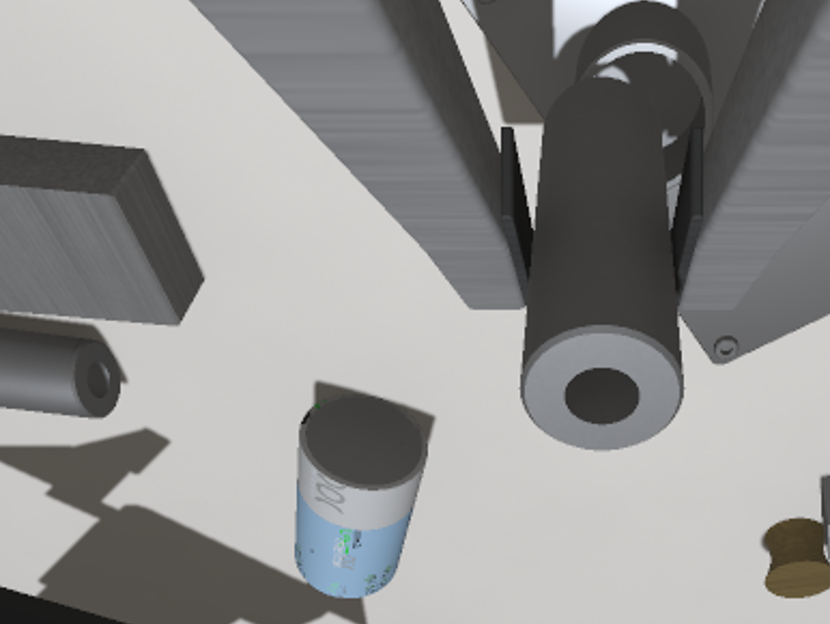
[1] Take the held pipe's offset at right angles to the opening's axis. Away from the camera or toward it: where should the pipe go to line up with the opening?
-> Toward it

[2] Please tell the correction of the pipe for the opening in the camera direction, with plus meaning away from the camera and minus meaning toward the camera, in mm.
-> -1 mm

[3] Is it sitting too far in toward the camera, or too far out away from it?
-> Too far out away from it

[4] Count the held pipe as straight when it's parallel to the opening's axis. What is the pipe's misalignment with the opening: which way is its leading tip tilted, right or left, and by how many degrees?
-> Left, 2 degrees

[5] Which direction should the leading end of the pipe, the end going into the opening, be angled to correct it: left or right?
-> right

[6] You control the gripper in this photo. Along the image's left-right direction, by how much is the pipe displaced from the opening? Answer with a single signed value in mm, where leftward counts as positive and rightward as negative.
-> +6 mm
